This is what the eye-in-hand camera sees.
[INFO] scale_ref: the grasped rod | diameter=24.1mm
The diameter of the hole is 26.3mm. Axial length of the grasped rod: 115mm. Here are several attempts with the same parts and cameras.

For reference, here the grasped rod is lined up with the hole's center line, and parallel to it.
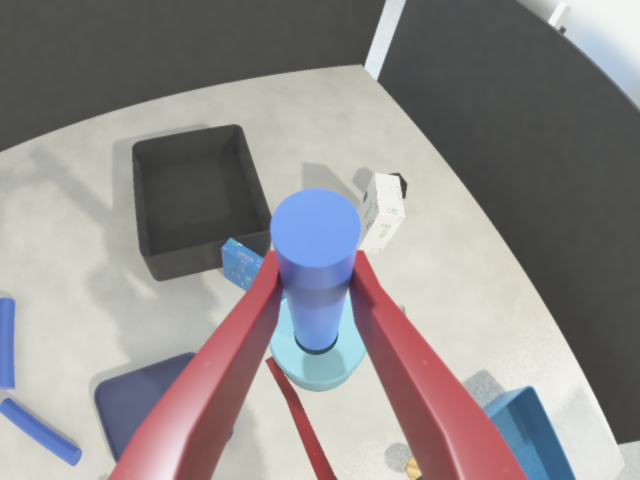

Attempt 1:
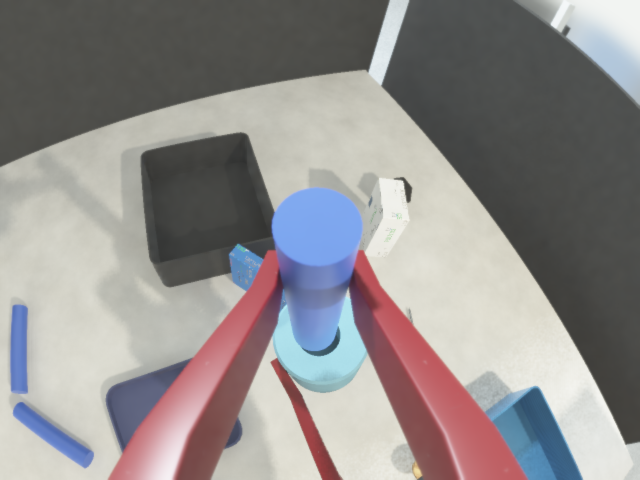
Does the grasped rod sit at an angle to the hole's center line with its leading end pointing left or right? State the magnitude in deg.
Left, 3°
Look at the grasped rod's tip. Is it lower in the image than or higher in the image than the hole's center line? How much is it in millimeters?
Lower, 1 mm
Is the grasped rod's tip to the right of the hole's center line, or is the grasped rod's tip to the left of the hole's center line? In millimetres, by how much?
Left, 2 mm
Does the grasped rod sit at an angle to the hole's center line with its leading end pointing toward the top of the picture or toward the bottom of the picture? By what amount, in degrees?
0°
